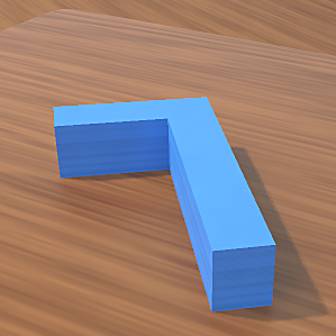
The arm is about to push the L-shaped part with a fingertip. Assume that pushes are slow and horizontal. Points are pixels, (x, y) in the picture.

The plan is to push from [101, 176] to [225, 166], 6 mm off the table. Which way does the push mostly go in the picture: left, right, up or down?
right

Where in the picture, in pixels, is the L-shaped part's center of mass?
[179, 172]

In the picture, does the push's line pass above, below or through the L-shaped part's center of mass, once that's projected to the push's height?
Above it

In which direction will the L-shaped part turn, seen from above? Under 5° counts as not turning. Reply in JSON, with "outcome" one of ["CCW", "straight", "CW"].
{"outcome": "CW"}
